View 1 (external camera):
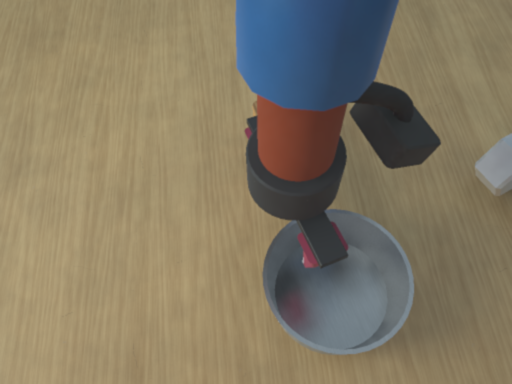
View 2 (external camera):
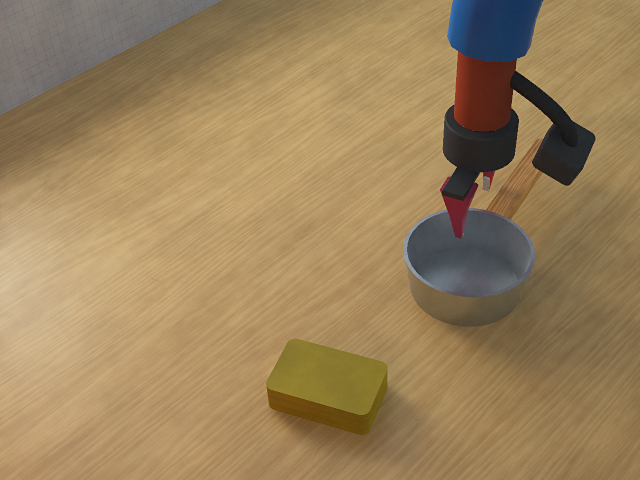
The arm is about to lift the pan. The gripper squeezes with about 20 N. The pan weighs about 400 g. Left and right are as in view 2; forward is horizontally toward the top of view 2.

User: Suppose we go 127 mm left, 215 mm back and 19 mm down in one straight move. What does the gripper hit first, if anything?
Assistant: The pan
